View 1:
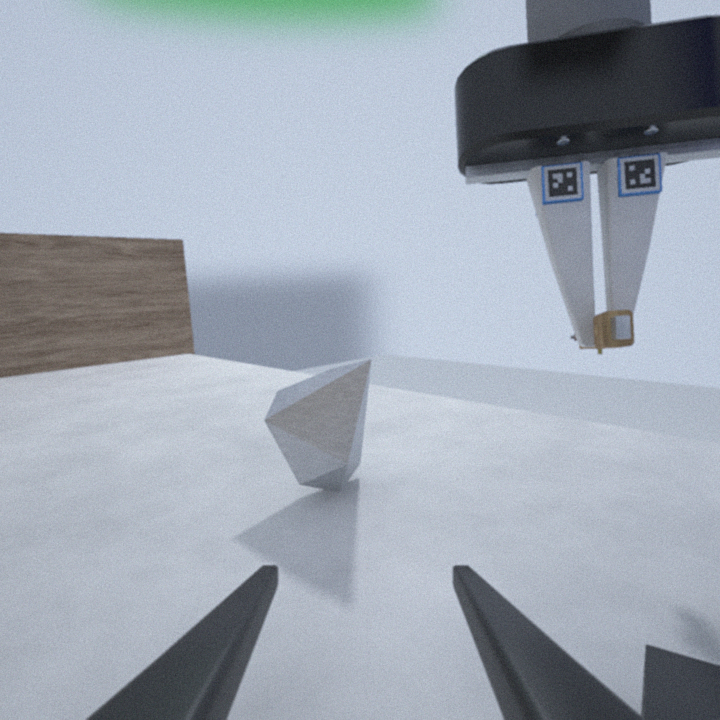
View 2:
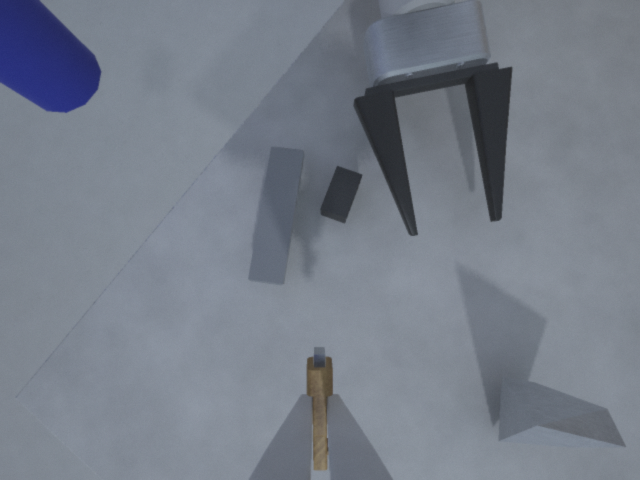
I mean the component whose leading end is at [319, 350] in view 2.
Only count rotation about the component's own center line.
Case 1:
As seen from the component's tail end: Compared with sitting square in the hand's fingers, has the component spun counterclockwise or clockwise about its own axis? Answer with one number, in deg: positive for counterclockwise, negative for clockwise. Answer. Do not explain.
0
